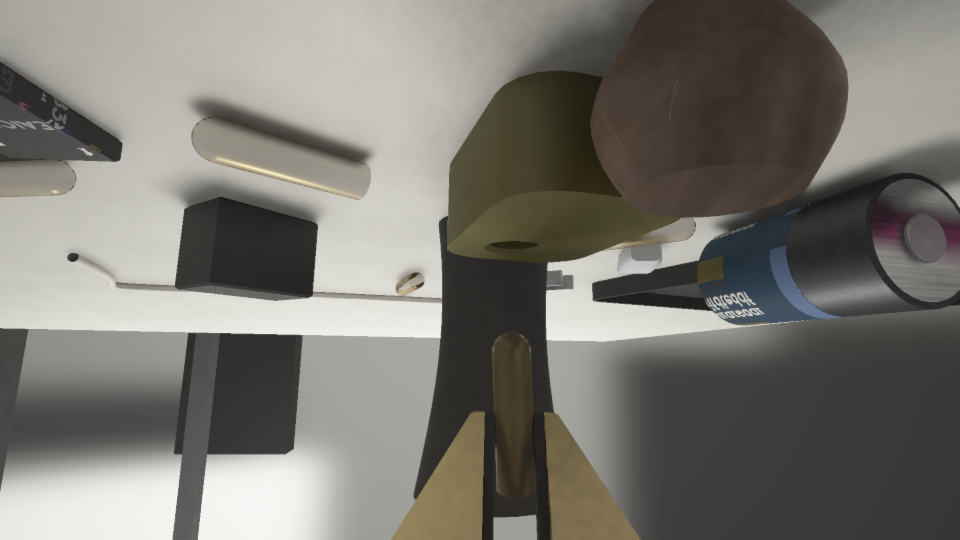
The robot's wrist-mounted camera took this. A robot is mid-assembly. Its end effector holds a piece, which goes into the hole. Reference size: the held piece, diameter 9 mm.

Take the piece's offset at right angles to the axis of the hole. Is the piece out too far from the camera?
Yes
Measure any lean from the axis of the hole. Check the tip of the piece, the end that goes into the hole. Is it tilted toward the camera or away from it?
Toward the camera
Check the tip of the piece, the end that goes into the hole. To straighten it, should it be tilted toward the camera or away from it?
Away from it
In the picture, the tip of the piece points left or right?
left
